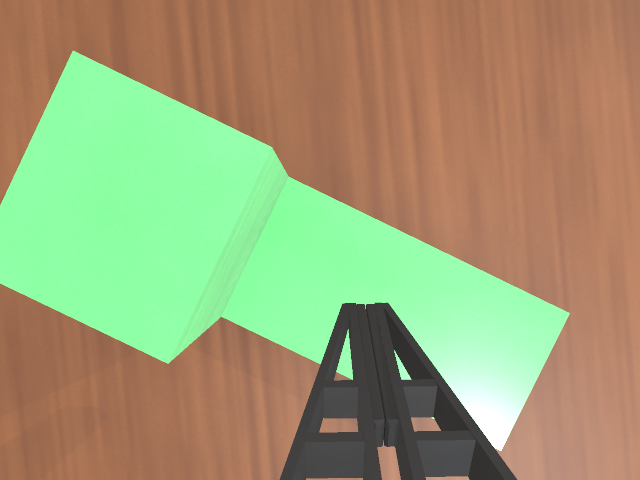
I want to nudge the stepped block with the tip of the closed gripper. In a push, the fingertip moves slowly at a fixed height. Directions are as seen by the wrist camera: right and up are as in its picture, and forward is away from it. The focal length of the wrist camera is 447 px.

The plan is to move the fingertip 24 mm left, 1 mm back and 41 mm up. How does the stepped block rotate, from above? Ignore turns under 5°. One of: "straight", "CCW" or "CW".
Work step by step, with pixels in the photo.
The push goes from (364, 313) to (257, 129).
In the photo, it goes mostly up.
The center of mass is at (245, 246). Projected to the push's height, it's at (225, 251).
The push's line passes right of the center of mass.
Pushing up, right of the center of mass, turns it counterclockwise.
Answer: CCW

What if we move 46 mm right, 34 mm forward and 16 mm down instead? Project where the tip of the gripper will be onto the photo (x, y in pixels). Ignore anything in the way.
(505, 348)

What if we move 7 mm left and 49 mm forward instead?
(329, 289)
